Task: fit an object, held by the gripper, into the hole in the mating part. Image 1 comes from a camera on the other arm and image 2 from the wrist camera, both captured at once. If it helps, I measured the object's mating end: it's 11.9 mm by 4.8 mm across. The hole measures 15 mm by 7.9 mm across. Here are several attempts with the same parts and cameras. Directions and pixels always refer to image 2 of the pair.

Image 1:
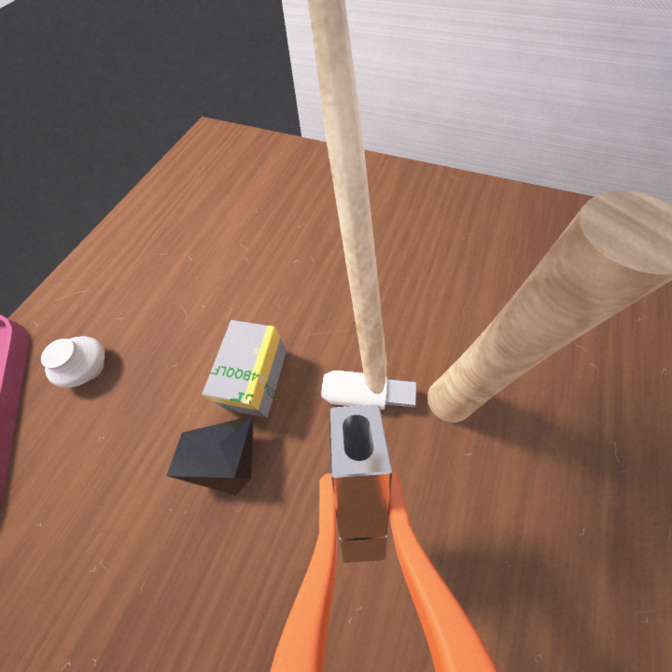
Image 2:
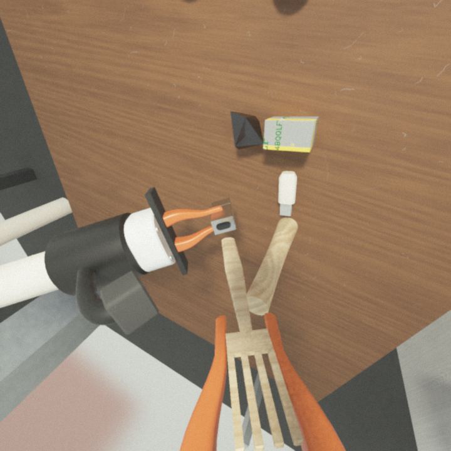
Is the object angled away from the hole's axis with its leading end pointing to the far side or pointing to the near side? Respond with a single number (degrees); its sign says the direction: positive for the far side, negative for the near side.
7
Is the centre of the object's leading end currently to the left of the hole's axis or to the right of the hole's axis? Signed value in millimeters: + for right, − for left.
3.1

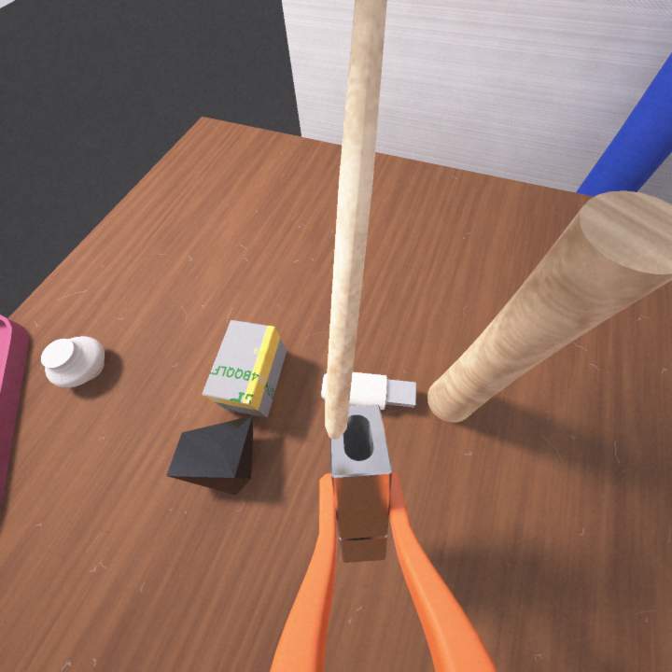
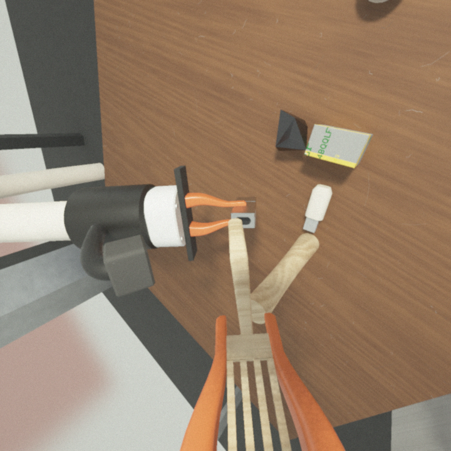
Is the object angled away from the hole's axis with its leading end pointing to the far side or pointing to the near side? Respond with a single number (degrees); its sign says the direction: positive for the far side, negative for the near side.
-5
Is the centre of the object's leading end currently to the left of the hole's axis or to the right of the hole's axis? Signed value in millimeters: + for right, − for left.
-7.3

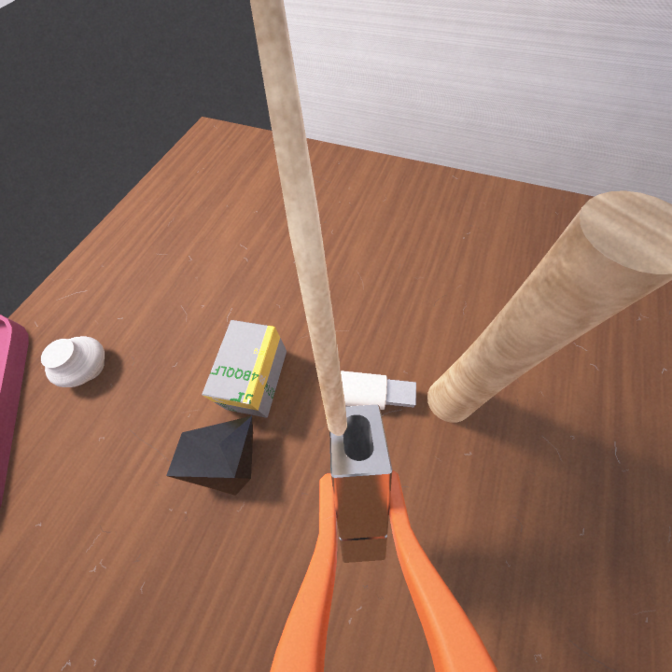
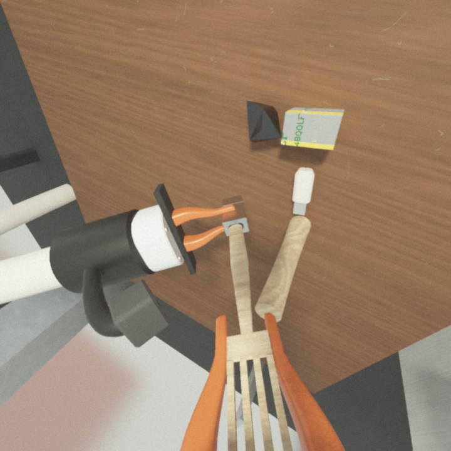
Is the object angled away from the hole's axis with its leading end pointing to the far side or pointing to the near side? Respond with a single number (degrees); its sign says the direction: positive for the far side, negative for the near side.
3
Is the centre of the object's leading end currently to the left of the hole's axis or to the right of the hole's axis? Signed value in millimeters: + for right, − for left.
-0.5

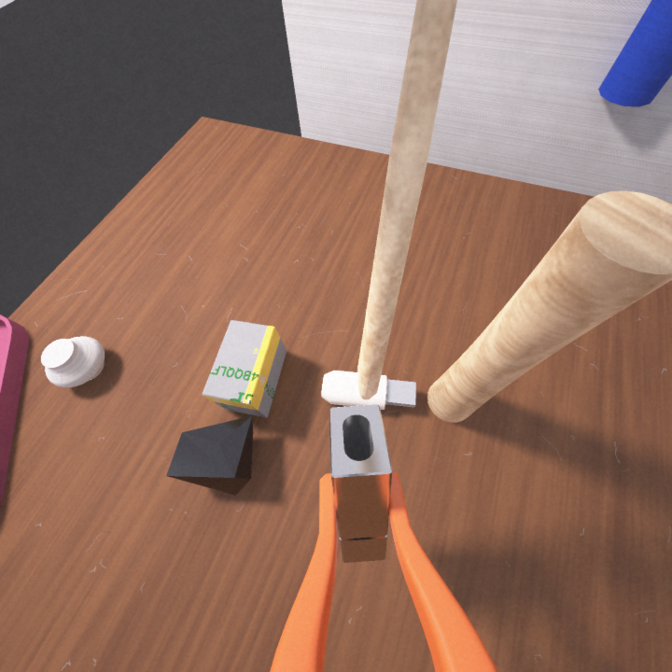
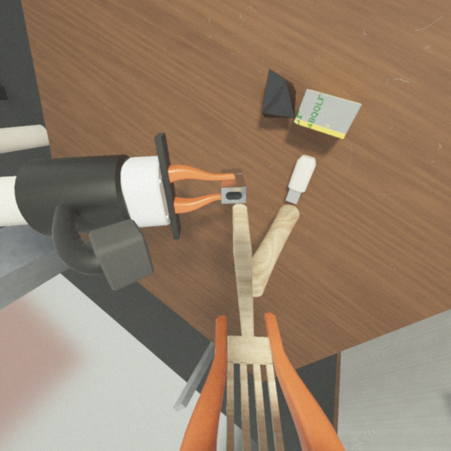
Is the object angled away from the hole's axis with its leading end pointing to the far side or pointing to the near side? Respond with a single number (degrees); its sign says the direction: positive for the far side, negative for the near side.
-7
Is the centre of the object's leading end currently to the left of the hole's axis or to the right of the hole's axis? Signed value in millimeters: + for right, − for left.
3.8
